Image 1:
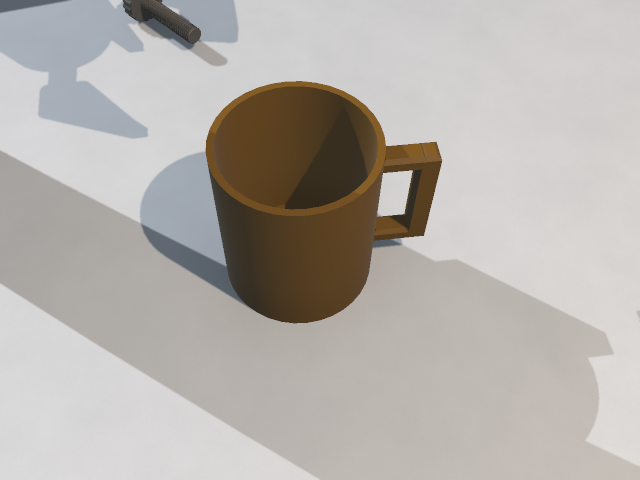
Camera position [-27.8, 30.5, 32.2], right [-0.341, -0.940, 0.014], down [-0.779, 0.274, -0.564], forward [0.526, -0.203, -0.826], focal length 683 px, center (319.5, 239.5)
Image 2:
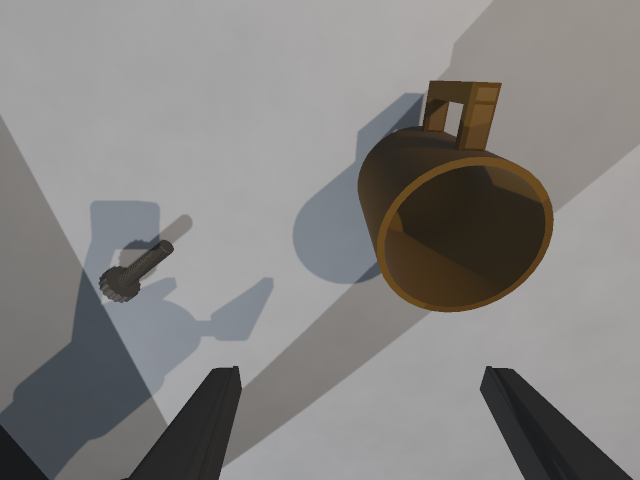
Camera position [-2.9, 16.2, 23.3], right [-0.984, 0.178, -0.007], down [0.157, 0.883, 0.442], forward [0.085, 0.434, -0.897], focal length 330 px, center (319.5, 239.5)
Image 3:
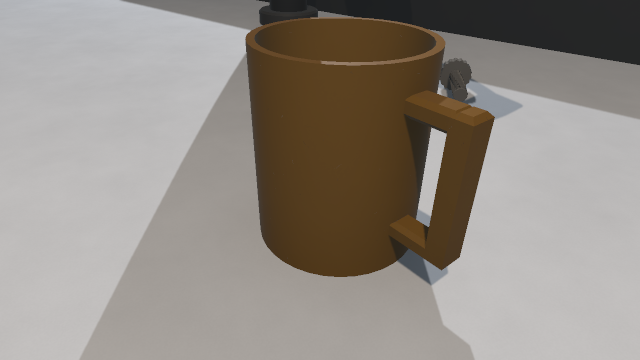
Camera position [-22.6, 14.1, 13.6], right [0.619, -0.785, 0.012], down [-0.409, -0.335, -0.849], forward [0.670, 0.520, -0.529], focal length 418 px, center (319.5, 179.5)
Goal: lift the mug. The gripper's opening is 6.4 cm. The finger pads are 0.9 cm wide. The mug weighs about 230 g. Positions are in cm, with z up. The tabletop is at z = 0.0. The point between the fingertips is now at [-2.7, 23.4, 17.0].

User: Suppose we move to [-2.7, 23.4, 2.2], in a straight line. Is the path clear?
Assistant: Yes
